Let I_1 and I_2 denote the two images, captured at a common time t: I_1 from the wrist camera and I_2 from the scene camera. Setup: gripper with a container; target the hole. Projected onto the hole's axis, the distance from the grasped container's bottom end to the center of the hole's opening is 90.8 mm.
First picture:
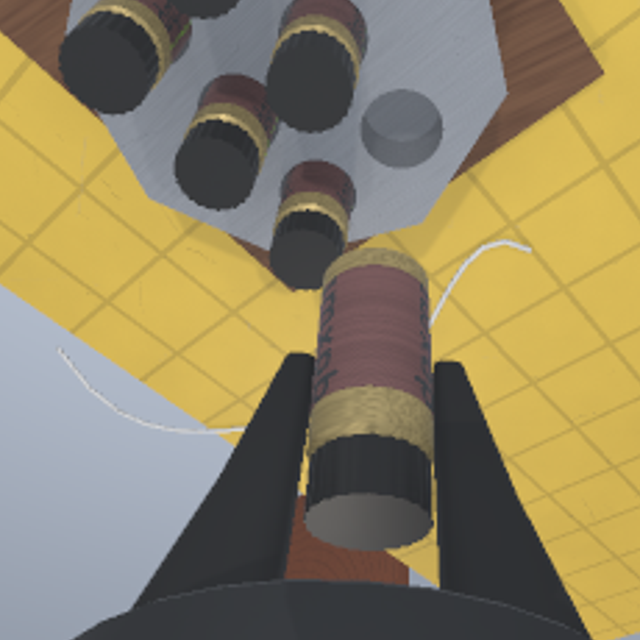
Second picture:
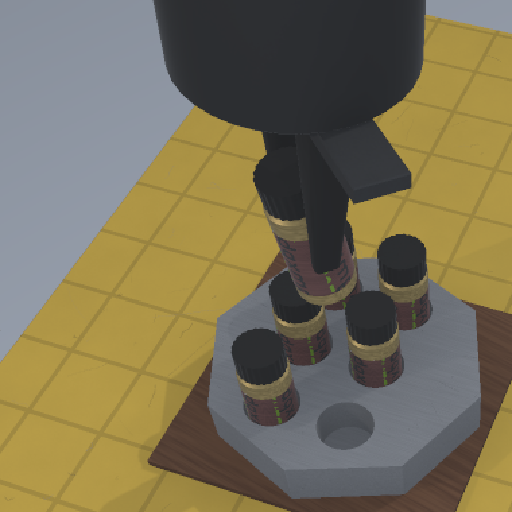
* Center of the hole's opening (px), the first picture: [401, 130]
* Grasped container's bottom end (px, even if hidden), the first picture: [375, 281]
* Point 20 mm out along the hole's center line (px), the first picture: [400, 158]
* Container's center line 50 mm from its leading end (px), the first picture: [370, 464]
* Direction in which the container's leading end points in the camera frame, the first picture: [0.03, -0.78, 0.62]
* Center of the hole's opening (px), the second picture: [345, 425]
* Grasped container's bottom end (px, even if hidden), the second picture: [327, 282]
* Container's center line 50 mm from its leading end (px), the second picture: [295, 196]
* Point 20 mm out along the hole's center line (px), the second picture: [341, 400]
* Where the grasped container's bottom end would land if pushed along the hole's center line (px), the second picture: [348, 414]
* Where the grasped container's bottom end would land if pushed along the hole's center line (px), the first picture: [385, 118]
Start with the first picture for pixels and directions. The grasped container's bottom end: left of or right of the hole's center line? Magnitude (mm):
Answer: Left, 5.4 mm
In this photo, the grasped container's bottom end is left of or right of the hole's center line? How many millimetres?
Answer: Left, 5.4 mm
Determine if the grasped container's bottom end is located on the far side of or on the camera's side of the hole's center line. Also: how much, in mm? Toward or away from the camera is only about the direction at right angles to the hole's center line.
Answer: Camera's side, 4.1 mm
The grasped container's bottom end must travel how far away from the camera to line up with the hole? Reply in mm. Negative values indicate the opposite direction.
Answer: 4.1
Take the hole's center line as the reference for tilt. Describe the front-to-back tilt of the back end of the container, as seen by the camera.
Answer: Leaning away from the camera
